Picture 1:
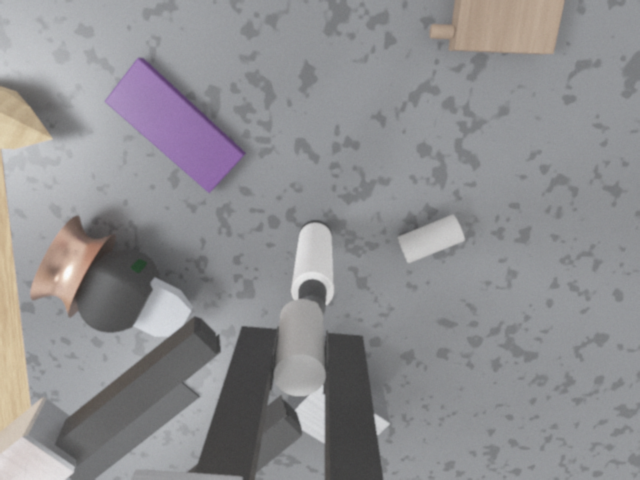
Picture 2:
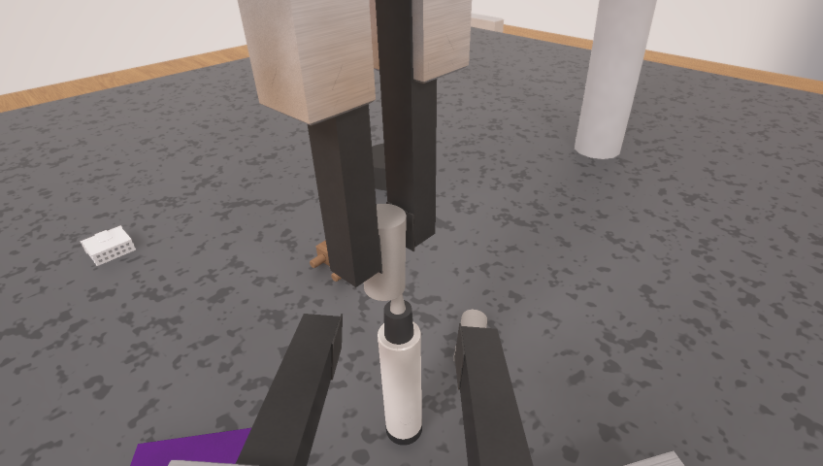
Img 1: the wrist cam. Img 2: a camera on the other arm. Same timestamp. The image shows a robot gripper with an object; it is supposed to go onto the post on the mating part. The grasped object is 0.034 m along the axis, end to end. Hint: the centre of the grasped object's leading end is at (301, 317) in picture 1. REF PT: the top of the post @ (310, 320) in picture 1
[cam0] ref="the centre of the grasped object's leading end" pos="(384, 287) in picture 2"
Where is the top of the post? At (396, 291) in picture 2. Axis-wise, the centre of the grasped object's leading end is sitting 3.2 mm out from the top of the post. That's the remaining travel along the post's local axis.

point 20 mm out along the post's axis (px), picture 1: (309, 350)
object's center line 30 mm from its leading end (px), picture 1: (299, 367)
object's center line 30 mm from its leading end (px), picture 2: (383, 224)
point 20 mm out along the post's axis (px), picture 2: (394, 252)
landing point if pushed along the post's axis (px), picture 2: (384, 293)
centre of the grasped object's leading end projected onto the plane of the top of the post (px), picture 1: (301, 312)

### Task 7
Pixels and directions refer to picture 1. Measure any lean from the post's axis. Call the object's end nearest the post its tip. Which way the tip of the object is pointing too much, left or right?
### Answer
It points too much to the left.

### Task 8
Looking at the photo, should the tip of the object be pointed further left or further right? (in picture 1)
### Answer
It should be pointed further right.

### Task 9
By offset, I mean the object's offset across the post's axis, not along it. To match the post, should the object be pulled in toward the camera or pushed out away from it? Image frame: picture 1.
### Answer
Pushed out

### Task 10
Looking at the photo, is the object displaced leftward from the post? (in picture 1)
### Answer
Yes

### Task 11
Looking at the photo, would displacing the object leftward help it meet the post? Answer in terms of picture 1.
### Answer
No
